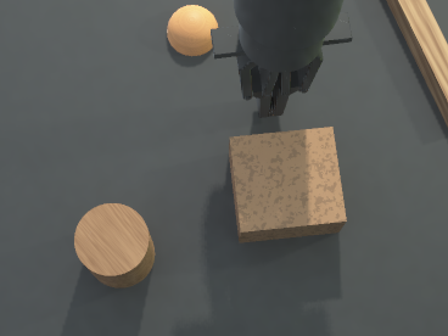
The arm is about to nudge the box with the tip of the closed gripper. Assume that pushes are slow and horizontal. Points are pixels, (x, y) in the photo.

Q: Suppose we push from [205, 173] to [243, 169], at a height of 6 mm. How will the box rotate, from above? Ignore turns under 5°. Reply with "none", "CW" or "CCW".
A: CW
